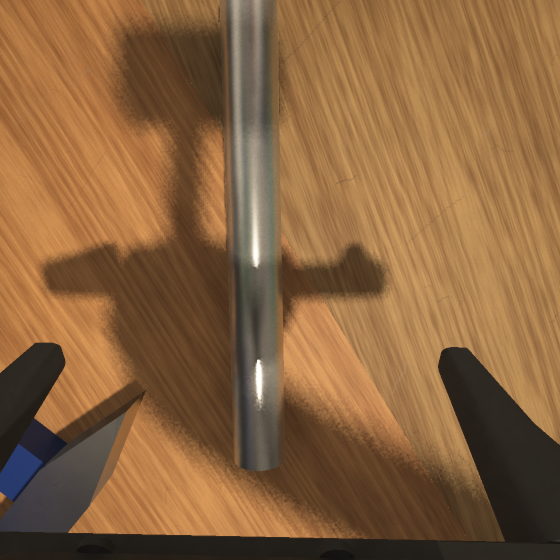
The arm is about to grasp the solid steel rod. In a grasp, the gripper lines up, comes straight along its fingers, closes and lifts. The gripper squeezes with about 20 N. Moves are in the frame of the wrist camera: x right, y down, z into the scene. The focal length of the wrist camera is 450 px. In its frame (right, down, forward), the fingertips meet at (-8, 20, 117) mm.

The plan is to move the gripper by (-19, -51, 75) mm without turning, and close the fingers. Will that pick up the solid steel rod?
Yes.
